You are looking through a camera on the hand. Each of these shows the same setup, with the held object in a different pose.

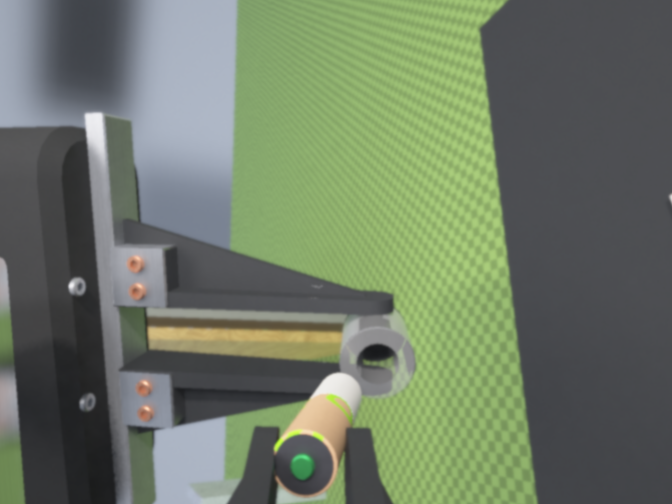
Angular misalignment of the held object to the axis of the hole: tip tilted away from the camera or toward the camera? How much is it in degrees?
11° away

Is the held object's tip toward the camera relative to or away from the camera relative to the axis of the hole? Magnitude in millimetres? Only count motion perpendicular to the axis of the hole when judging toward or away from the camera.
5.3 mm away

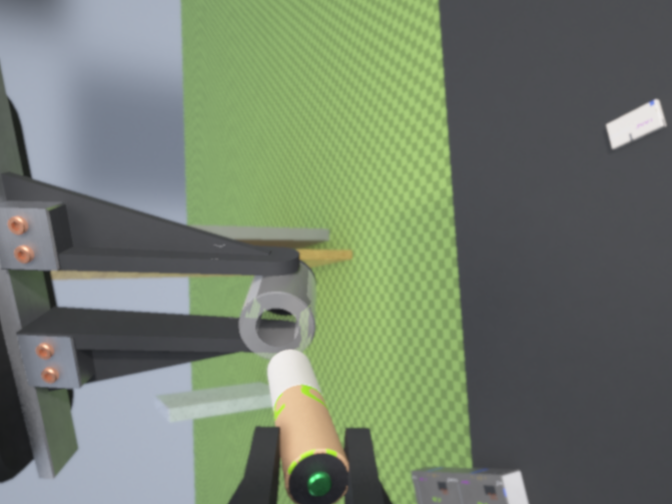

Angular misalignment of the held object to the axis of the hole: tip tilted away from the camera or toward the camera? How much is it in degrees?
10° away

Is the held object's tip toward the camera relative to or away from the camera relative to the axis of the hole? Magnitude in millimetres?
6.5 mm away

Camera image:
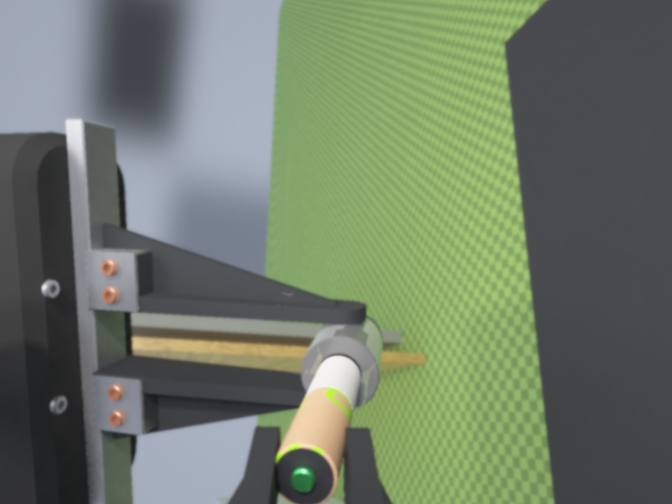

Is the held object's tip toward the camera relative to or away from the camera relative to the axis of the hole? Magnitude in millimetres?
0.0 mm

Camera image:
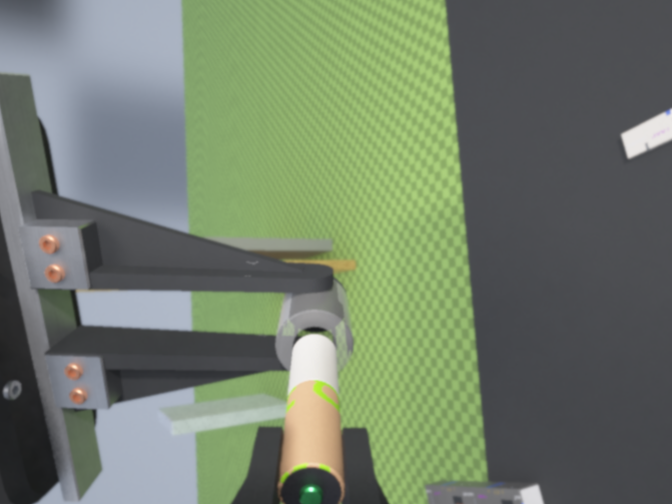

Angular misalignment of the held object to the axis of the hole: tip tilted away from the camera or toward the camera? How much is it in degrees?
0°

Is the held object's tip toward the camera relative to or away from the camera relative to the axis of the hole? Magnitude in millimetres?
0.0 mm
